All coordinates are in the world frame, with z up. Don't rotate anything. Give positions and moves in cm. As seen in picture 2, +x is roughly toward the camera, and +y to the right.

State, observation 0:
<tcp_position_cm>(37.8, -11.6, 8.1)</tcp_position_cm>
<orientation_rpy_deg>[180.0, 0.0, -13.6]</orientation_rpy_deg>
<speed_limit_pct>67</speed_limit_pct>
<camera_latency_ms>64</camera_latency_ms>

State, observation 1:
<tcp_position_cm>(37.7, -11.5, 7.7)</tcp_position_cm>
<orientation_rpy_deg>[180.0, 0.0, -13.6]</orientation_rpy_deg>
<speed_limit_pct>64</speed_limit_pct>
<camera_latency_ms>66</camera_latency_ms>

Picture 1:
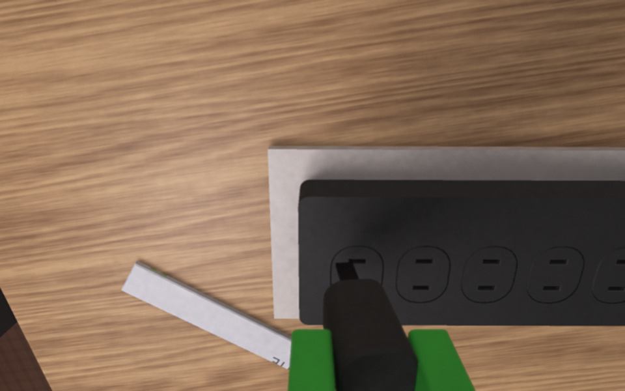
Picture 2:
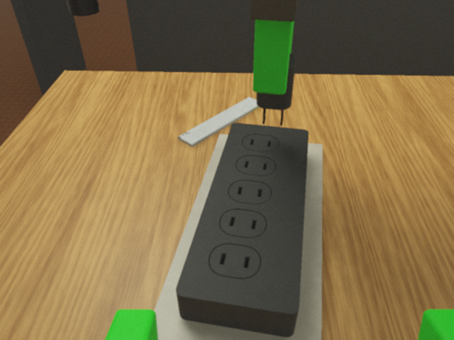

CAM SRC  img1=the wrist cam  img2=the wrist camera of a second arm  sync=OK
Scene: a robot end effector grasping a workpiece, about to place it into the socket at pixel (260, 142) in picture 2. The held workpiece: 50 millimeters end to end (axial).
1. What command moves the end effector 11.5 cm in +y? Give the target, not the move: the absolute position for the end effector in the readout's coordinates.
(37.7, 0.0, 7.7)
